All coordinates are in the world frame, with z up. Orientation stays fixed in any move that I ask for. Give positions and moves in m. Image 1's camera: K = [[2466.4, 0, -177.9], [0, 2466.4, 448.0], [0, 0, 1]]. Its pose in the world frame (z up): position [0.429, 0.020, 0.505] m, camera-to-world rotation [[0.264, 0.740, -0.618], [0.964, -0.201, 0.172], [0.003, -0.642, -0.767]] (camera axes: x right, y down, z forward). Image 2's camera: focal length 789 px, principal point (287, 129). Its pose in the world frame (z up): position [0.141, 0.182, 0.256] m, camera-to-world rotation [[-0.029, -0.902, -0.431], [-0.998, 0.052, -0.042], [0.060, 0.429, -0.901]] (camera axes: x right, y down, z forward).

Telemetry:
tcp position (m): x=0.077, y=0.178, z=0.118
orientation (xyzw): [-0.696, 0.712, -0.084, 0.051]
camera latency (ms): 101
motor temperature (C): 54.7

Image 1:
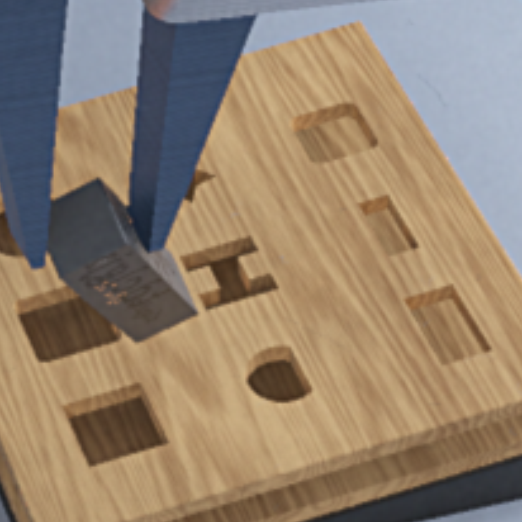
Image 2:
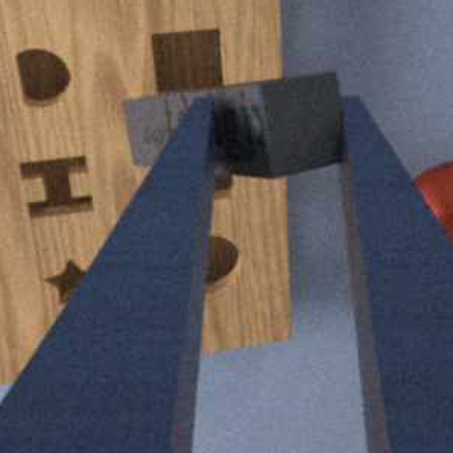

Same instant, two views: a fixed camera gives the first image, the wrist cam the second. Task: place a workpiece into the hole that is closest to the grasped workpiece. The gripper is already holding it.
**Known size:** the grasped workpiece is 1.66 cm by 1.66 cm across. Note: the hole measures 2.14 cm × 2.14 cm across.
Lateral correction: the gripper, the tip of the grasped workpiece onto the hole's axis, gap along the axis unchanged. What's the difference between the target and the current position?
x=0.000, y=-0.012, z=-0.002
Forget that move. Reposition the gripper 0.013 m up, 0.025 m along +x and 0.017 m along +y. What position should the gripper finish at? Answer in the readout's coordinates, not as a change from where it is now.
x=0.102, y=0.195, z=0.131
